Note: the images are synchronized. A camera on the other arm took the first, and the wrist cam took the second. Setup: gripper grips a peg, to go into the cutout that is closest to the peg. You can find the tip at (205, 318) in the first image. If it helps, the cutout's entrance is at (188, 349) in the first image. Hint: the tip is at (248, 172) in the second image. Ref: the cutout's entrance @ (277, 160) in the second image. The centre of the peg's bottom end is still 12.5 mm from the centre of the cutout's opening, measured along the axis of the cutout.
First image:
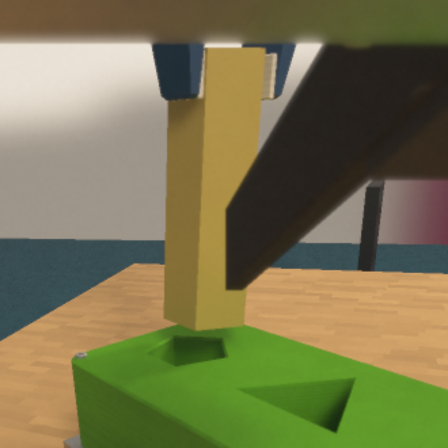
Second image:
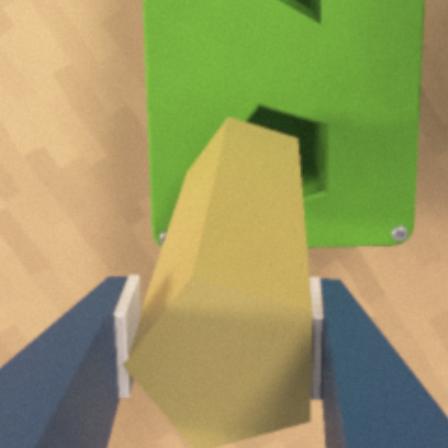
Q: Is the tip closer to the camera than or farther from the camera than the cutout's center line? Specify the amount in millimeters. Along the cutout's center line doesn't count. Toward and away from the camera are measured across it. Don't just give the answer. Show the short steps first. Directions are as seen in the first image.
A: The first image: tip at (205, 318), cutout at (188, 349)
The second image: tip at (248, 172), cutout at (277, 160)
Let g be the gap along the axis, d the offset away from the first image's camera, and s the offset to the right in the first image
s ≈ 8.3 mm
In the first image it looks 13.9 mm out along the axis: 0.93 g + 0.36 d - 0.01 s = 13.9
In the second image it looks -10.1 mm across the axis (right is positive): -0.77 d - 0.64 s = -10.1
Solving: g = 12.6 mm, d = 6.2 mm
So: 6.2 mm farther

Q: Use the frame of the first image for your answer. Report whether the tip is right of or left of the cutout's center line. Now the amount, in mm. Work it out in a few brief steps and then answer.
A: Tip at (205, 318), cutout at (188, 349)
Gap along the axis ≈ 12.5 mm
Pushed straight in, it lands at (206, 343)
Its miss has a component of 17.8 px right
Scale that way ≈ 2.15 px/mm
Offset = 17.8 / 2.15 = 8.3 mm
So: 8.3 mm right

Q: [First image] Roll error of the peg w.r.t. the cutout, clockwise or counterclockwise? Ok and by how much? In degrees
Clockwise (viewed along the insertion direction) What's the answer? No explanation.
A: 0°

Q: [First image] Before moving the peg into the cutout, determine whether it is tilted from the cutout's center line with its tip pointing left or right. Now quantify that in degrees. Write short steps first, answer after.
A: Tip at (205, 318)
50 mm back along its center line: (211, 205)
If it were straight, that would be at (204, 206)
The difference has a component of 6.7 px right
At about 2.37 px/mm, that's 6.7 / 2.37 = 2.8 mm
Its back end leans asin(2.8 / 50) = 3° that way, so its tip points left
So: 3° left

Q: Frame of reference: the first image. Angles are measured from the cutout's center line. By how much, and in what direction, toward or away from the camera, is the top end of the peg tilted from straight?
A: 2° away from the camera

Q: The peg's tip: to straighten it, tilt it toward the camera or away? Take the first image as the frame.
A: Away, by 2°.

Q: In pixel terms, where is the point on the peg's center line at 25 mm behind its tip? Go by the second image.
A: (244, 202)

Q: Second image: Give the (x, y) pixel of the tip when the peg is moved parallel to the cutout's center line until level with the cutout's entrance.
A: (247, 159)
